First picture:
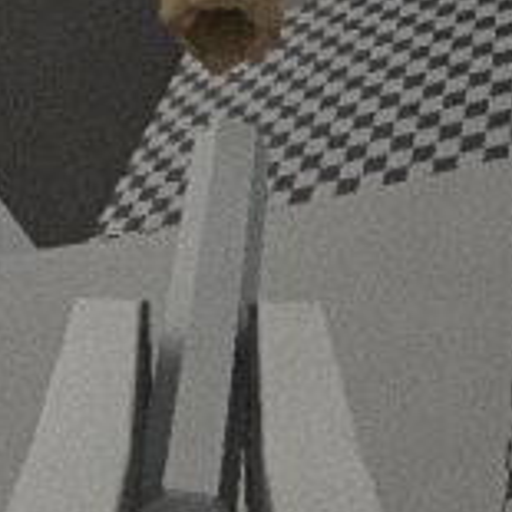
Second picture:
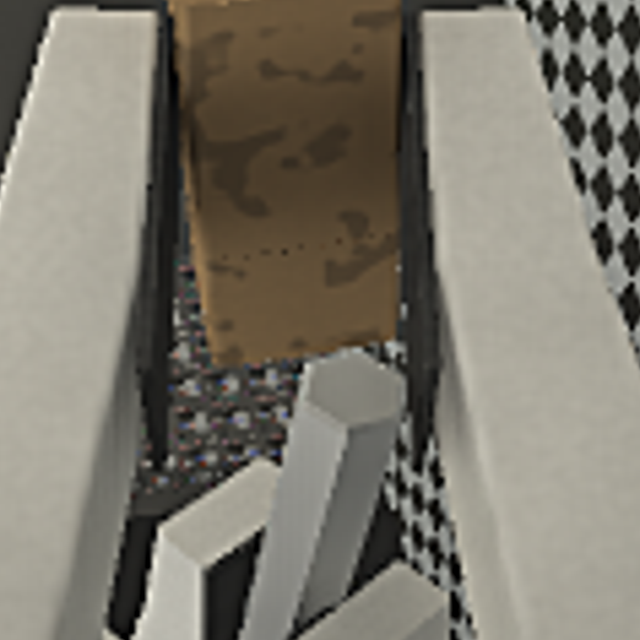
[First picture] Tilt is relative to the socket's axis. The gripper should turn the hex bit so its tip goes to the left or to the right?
So the tip goes to the left.
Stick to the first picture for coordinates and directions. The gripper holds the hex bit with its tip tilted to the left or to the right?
The tip is tilted to the right.
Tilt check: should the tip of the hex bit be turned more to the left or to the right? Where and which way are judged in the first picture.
left
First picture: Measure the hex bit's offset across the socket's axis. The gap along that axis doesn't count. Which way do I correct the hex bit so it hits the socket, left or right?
left
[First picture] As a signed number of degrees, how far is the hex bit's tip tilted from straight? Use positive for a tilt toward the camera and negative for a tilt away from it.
-8°
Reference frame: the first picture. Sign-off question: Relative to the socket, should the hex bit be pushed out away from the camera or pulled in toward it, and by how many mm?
In toward the camera, 4.3 mm
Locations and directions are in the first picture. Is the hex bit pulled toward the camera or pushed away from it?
pushed
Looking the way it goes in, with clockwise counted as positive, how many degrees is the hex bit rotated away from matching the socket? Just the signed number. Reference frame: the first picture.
+12
